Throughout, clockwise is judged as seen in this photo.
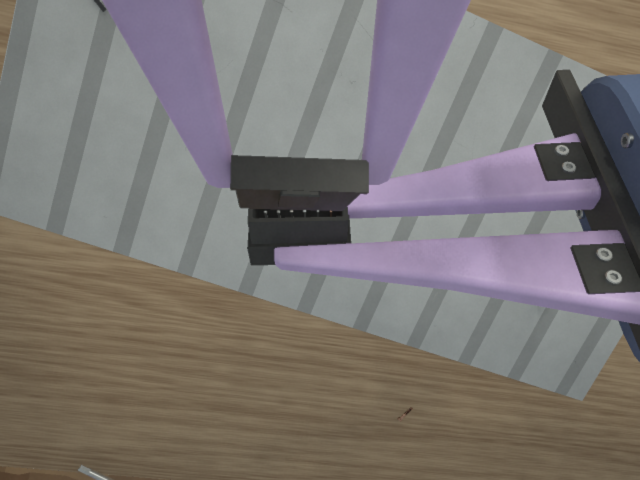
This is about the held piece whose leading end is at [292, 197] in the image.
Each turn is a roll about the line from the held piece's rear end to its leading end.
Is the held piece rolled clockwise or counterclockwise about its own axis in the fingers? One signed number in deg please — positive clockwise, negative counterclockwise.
2
